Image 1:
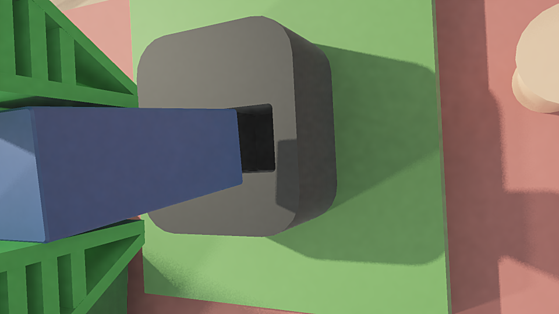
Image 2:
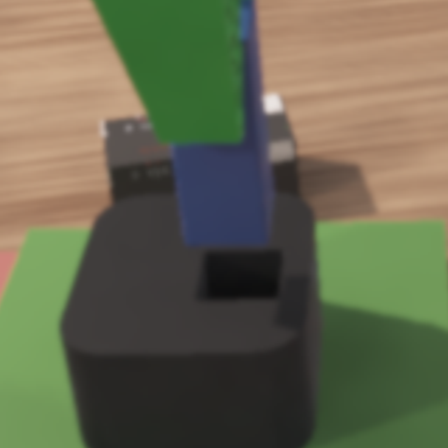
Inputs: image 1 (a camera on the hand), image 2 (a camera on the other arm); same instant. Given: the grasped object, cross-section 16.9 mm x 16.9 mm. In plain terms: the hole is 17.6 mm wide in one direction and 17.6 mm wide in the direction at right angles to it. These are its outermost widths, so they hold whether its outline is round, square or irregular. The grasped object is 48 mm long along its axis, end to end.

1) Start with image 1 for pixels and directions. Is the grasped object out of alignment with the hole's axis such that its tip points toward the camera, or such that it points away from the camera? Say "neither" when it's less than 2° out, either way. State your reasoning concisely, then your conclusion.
If it were straight, the grasped object would be seen about 35° from end-on
It's seen about 35° from end-on
Its tail end leans 35 - 35 = 0°
Answer: neither
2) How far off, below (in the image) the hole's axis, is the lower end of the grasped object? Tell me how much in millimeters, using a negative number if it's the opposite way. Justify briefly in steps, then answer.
Tip at (208, 148), hole at (244, 139)
Gap along the axis ≈ 15.6 mm
Pushed straight in, it lands at (243, 148)
Its miss has a component of 8.7 px down in the image
Scale that way ≈ 3.8 px/mm
Offset = 8.7 / 3.8 = 2.3 mm
Answer: 2.3
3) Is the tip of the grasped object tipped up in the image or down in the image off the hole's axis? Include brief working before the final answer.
Tip at (208, 148)
30 mm back along its center line: (105, 162)
If it were straight, that would be at (103, 149)
The difference has a component of 13.3 px down in the image
At about 6.0 px/mm, that's 13.3 / 6.0 = 2.2 mm
Its tail end leans asin(2.2 / 30) = 4° that way, so its tip points up in the image
Answer: Up
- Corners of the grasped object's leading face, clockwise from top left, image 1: (175, 115), (237, 108), (243, 184), (182, 185)
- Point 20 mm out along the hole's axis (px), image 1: (197, 138)
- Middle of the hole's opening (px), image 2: (240, 274)
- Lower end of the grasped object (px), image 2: (230, 219)
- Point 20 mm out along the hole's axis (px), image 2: (231, 195)
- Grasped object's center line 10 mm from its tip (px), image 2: (226, 181)
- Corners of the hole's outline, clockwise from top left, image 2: (204, 251), (284, 249), (278, 299), (193, 300)
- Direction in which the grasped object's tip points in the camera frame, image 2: [0.08, 0.83, 0.56]
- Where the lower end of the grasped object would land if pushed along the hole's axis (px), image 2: (237, 281)
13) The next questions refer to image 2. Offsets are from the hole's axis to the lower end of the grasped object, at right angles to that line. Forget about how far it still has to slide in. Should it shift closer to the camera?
No
